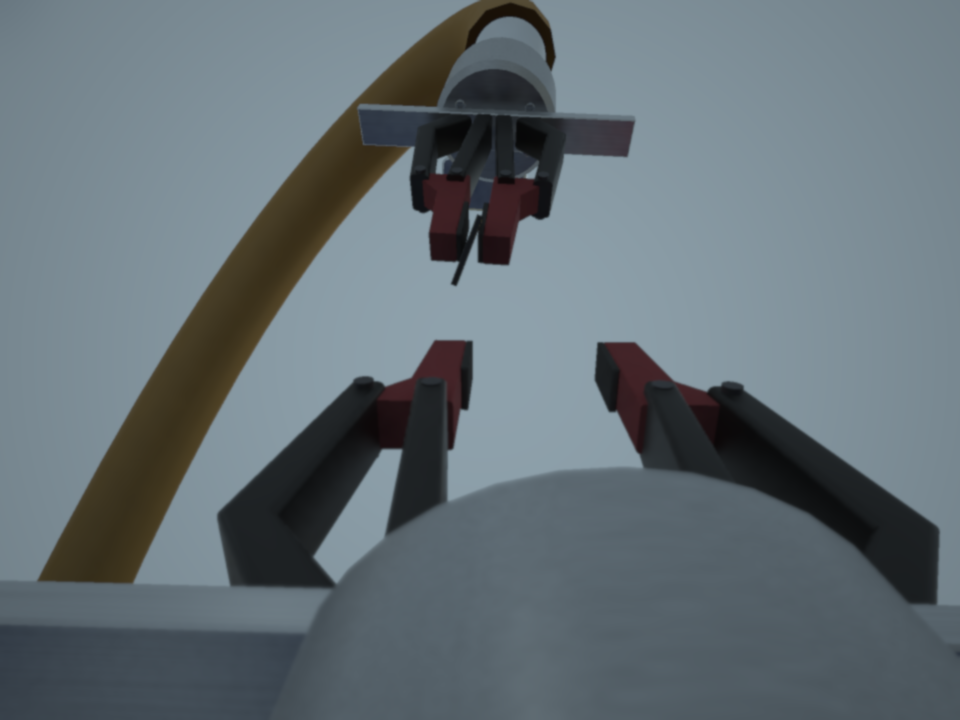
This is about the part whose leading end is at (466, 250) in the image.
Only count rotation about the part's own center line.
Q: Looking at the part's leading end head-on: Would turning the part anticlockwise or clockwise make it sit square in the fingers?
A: anticlockwise

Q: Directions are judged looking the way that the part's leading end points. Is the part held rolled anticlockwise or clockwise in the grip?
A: anticlockwise

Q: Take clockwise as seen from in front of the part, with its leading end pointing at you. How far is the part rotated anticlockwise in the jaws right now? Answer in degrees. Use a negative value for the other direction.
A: -18.2

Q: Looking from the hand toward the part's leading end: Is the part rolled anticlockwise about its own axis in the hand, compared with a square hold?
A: yes
